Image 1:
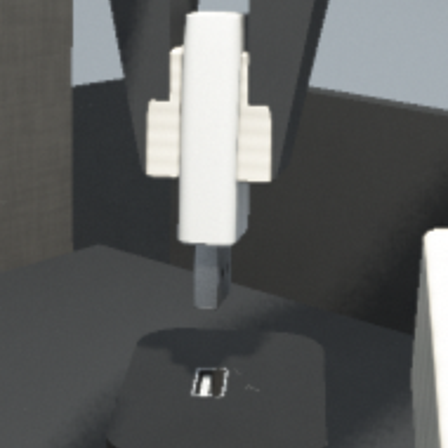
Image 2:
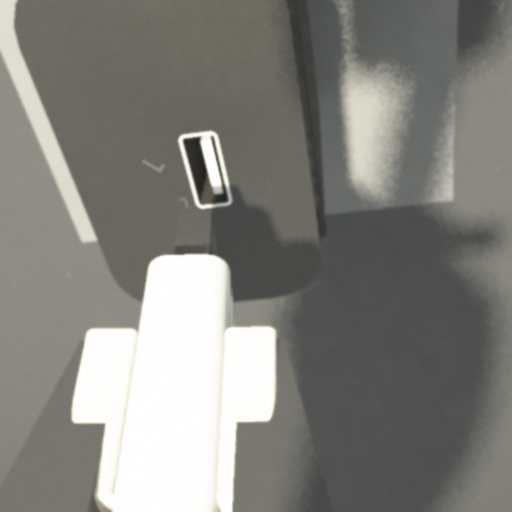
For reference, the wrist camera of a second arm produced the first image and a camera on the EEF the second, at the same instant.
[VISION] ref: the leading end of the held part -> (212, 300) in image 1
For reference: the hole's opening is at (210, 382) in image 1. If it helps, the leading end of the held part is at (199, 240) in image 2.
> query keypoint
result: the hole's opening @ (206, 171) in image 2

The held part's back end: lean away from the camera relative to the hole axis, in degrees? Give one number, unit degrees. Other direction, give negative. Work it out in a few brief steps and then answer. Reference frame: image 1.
If it were straight, the held part would be seen about 71° from end-on
It's seen about 74° from end-on
Its back end leans 74 - 71 = 3° away from the camera, so its tip points toward the camera
Answer: 3

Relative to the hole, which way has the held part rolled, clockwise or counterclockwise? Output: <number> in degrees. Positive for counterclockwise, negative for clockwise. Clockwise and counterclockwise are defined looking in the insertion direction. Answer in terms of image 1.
-8

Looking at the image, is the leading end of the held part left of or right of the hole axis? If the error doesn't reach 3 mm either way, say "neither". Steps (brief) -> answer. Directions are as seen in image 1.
Tip at (212, 300), hole at (210, 382)
Gap along the axis ≈ 15.7 mm
Pushed straight in, it lands at (210, 380)
Its miss has a component of 0.3 px right
Scale that way ≈ 5.38 px/mm
Offset = 0.3 / 5.38 = 0.1 mm
Answer: neither
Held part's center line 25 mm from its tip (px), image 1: (215, 164)
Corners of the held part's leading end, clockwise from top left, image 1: (207, 290), (230, 292), (217, 310), (193, 308)
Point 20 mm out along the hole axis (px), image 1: (212, 279)
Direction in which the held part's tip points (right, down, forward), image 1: [-0.04, 0.96, 0.27]
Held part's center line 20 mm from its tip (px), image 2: (190, 346)
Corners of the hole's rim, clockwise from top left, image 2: (180, 137), (214, 133), (230, 202), (199, 206)
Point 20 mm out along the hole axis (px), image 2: (195, 253)
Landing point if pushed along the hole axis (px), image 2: (207, 176)

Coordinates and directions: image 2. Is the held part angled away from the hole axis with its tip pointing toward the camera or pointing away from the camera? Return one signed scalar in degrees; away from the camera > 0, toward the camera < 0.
-3

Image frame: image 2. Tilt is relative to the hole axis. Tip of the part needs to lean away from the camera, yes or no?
Yes
